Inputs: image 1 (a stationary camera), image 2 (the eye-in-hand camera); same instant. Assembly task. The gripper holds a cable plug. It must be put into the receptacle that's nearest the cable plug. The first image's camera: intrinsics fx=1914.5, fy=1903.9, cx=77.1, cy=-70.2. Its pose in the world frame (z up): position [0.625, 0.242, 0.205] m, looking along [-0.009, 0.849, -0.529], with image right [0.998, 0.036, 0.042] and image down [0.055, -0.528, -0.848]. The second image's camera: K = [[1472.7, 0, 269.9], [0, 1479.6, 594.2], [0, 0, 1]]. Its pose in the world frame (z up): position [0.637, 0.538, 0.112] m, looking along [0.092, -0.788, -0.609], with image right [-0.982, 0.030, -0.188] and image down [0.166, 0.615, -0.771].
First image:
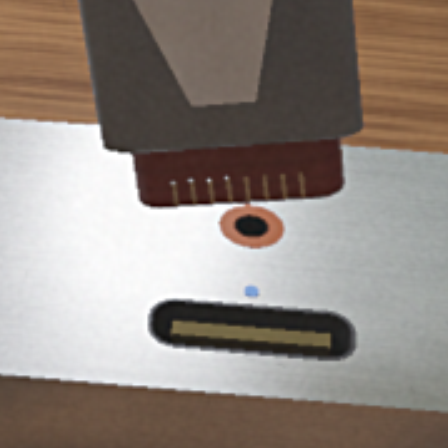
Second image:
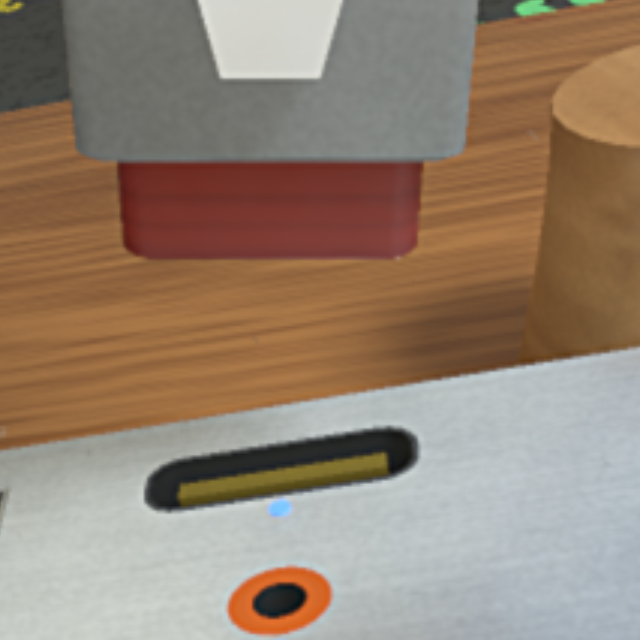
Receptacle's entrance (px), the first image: [251, 329]
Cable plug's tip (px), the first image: [240, 186]
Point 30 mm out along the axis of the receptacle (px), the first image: [274, 142]
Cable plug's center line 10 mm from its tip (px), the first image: [231, 117]
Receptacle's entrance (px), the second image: [280, 468]
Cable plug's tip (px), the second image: [270, 238]
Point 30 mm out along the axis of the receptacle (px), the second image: [213, 167]
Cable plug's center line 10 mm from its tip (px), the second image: [270, 125]
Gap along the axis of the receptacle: 23 mm
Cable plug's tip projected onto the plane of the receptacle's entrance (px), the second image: [315, 462]
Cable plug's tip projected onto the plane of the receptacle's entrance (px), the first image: [224, 327]
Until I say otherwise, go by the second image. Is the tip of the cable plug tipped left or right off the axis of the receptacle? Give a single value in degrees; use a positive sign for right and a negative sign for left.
-10
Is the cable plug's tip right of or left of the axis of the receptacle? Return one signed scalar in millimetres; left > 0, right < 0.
-3
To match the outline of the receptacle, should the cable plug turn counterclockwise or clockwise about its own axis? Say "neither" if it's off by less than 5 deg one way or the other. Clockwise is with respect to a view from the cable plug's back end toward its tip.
neither
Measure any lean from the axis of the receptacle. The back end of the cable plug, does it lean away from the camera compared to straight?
No
